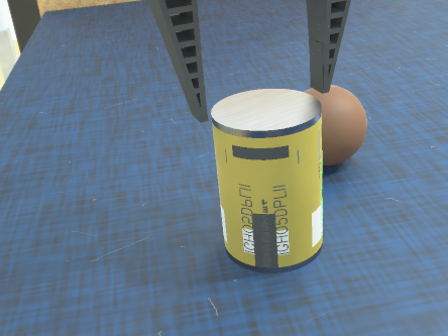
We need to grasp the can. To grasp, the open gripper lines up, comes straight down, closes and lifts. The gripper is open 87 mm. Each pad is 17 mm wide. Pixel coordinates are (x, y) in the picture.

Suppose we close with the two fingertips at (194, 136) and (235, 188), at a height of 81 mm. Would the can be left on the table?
Yes
